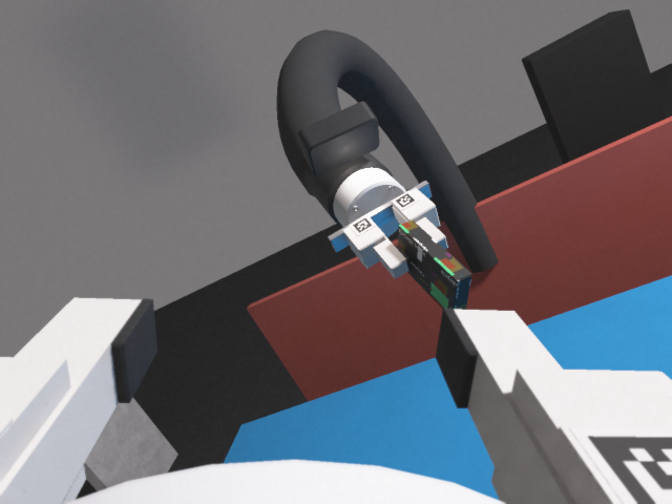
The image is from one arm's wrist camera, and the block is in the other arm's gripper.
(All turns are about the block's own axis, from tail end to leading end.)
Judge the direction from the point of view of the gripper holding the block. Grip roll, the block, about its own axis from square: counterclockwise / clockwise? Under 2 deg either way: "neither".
counterclockwise
